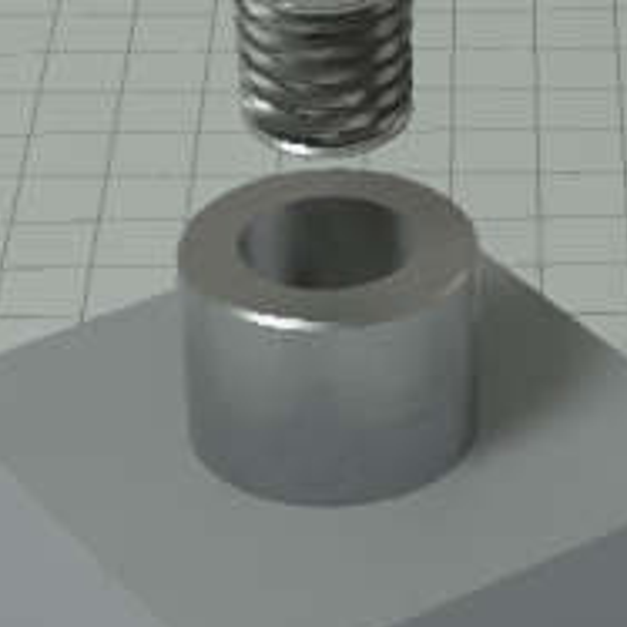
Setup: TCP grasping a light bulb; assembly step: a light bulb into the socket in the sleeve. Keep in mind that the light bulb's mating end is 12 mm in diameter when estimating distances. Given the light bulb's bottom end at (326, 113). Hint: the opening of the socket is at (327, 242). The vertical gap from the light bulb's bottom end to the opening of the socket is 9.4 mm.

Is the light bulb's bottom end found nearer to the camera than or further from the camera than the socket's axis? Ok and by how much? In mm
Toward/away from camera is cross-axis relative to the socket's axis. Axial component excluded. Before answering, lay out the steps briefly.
Bottom at (326, 113), socket at (327, 242)
Gap along the axis ≈ 9.4 mm
Pushed straight in, it lands at (330, 234)
Its miss has a component of 7.3 px further from the camera
Scale that way ≈ 7.53 px/mm
Offset = 7.3 / 7.53 = 1.0 mm
=> 1.0 mm further
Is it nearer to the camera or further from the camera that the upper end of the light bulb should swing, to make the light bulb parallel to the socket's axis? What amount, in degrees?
5° further
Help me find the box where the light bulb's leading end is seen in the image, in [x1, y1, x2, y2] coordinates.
[242, 65, 411, 162]
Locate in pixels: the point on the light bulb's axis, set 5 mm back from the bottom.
(324, 49)
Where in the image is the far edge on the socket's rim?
(326, 196)
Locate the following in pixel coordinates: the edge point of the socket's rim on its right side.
(416, 239)
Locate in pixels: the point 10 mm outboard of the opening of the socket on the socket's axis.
(323, 112)
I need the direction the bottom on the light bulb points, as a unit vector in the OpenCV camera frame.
[0.03, 0.68, 0.73]
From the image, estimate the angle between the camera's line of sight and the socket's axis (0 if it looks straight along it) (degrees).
59
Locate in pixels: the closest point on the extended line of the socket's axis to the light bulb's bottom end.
(323, 120)
